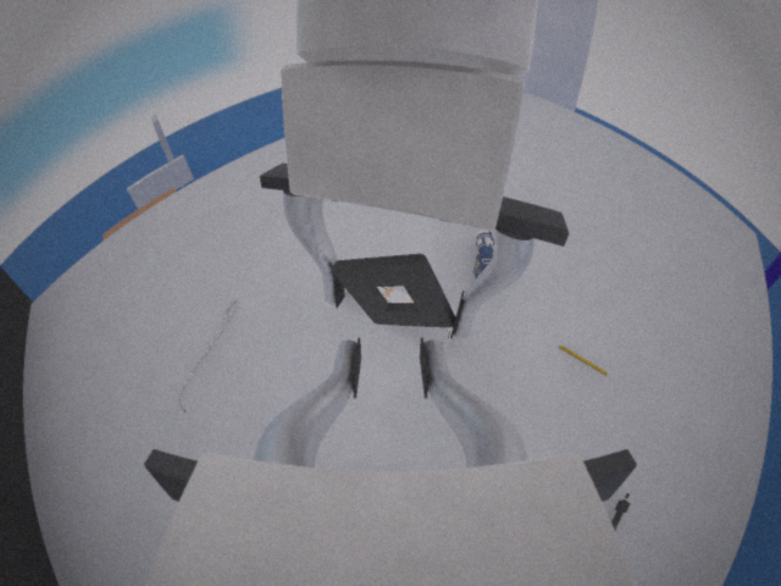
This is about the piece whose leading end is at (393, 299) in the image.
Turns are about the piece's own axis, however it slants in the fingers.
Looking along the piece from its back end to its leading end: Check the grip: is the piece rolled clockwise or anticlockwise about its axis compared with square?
Clockwise
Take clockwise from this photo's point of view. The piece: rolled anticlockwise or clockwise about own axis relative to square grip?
Anticlockwise
